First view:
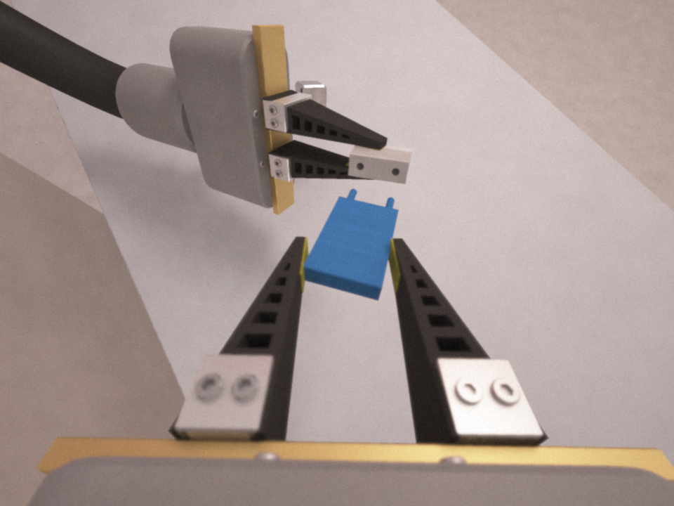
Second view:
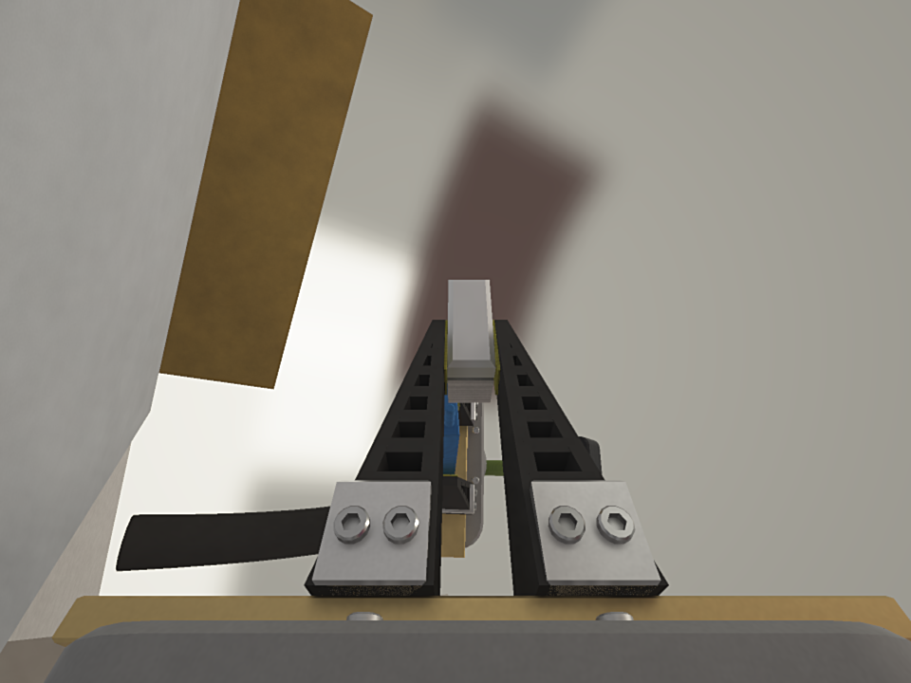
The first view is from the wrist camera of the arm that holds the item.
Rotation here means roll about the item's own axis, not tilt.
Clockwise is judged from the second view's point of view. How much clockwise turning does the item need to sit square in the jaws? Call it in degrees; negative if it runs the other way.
5
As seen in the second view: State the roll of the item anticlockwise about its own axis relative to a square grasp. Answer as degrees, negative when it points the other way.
5
